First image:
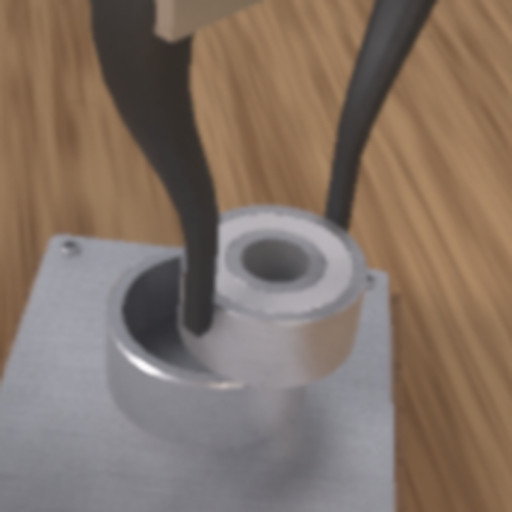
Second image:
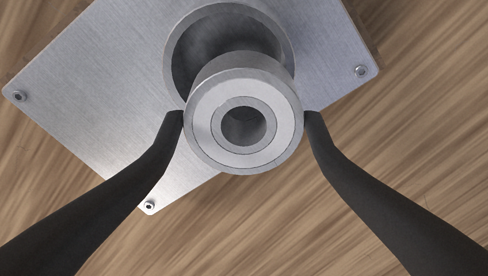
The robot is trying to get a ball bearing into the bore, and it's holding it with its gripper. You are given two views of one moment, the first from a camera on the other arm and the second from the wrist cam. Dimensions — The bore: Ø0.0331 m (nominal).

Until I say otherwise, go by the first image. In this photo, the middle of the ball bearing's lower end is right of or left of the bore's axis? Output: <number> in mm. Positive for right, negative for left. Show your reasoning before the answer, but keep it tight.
Leading end at [268, 324], bore at [212, 310]
Gap along the axis ≈ 0.1 mm
Pushed straight in, it lands at [268, 324]
Its miss has a component of 56.4 px right
Scale that way ≈ 5.5 px/mm
Offset = 56.4 / 5.5 = 10.3 mm
Answer: 10.3

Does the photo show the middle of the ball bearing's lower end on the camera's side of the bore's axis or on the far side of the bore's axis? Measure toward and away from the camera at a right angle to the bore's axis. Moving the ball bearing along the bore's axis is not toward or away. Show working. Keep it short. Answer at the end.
The first image: leading end at [268, 324], bore at [212, 310]
The second image: leading end at [243, 103], bore at [228, 72]
Let g be the gap along the axis, d the offset away from the first image's camera, and s the offset to the right in the first image
s ≈ 10.3 mm
In the first image it looks -1.8 mm out along the axis: 0.75 g + 0.66 d - 0.02 s = -1.8
In the second image it looks 8.5 mm out along the axis: 0.34 g - 0.67 d + 0.66 s = 8.5
Solving: g = 0.1 mm, d = -2.5 mm
Answer: camera's side
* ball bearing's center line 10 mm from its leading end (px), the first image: [273, 282]
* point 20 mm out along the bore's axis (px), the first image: [219, 223]
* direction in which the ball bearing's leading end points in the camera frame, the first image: [-0.10, 0.76, 0.65]
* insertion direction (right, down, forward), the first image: [-0.10, 0.76, 0.65]
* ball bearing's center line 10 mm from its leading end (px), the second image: [243, 118]
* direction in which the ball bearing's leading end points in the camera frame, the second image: [-0.01, -0.51, 0.86]
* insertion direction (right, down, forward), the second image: [-0.01, -0.51, 0.86]
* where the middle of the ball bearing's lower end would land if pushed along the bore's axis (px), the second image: [243, 102]
